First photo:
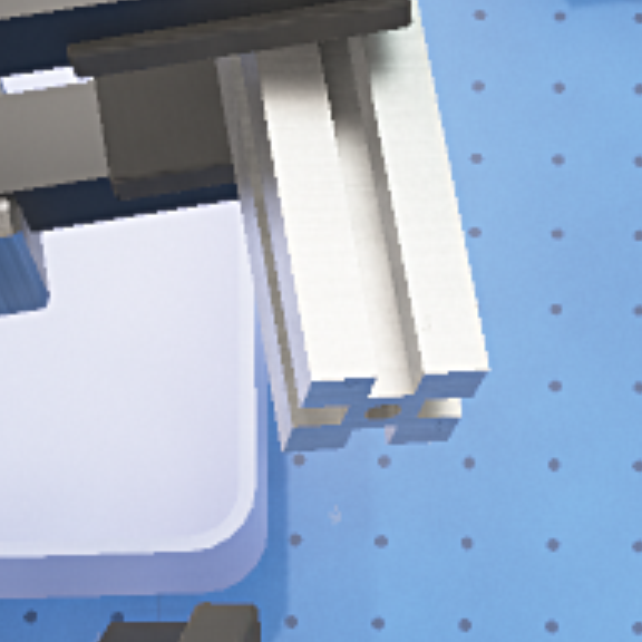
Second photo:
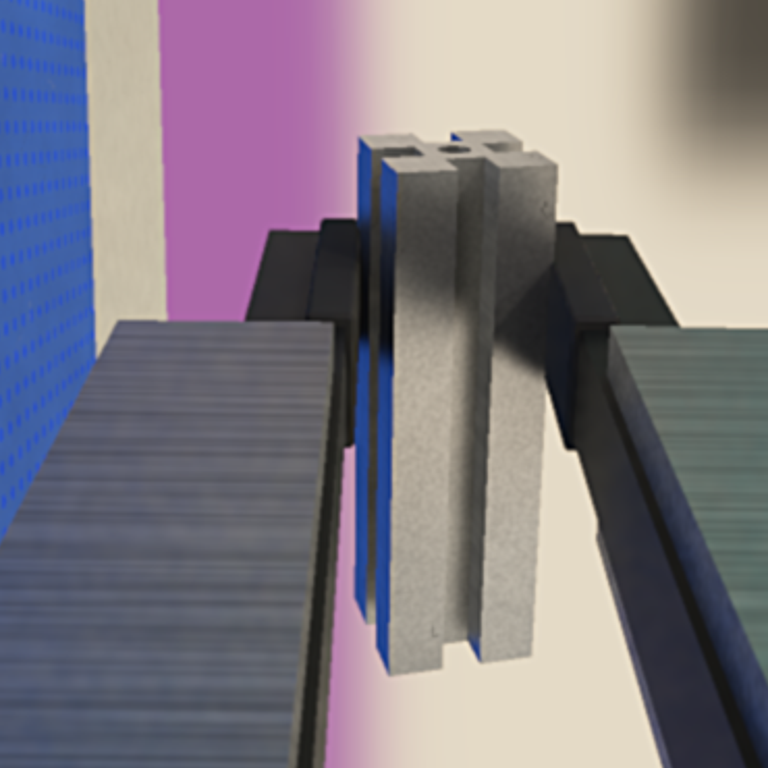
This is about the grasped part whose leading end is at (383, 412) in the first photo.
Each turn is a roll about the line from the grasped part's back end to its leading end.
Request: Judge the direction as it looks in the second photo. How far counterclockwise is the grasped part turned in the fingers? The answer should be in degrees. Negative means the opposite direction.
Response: 14

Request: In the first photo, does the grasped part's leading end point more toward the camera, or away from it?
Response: Toward

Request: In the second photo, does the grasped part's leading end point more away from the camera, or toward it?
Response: Away

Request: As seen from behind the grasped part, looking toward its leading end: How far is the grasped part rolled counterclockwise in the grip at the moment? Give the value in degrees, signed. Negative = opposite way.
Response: 14

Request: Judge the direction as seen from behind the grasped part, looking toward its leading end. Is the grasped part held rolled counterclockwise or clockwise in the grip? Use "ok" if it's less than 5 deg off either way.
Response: Counterclockwise

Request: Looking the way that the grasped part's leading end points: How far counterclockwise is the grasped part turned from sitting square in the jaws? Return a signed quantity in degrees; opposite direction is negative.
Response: 14
